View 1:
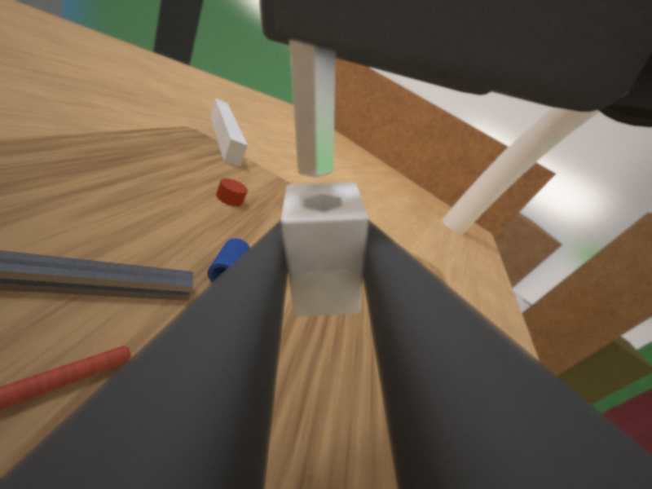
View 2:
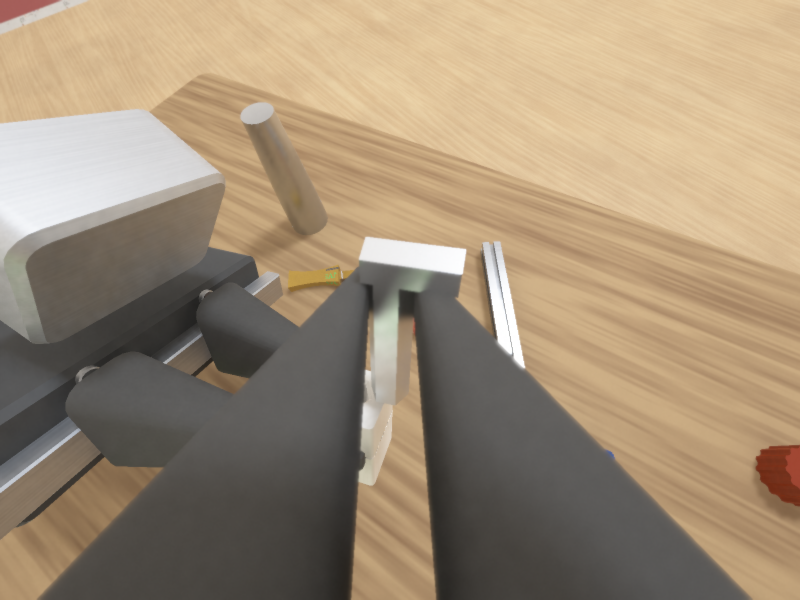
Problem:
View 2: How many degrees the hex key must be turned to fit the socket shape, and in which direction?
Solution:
4° clockwise
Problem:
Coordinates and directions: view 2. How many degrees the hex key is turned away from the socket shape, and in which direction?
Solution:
4° counterclockwise
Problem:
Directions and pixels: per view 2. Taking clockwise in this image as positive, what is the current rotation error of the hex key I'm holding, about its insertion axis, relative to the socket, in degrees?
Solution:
-4°
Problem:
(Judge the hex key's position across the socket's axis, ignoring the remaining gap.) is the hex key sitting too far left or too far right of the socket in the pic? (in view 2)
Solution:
too far right
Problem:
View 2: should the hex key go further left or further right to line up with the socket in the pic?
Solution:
further left
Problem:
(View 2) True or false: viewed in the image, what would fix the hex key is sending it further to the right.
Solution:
False
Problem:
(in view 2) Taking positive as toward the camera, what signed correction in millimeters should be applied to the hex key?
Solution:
-2.2 mm
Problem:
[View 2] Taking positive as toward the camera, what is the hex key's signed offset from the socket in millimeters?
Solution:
+2.2 mm
